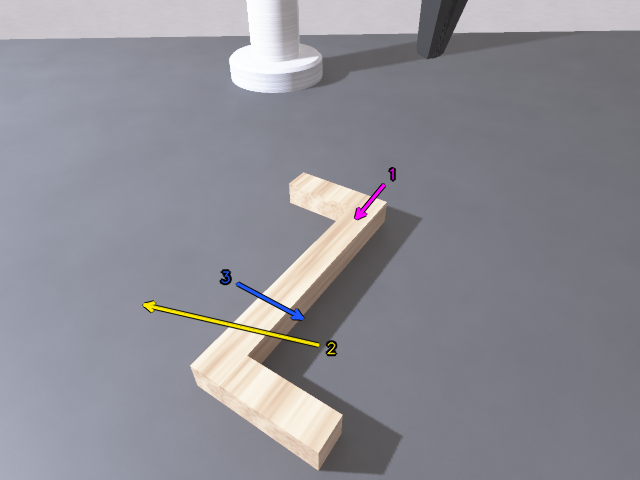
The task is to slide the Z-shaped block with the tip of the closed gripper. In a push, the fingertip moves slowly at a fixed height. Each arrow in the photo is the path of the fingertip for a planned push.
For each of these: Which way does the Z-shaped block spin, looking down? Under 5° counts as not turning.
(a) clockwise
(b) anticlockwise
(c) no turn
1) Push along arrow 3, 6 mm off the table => b
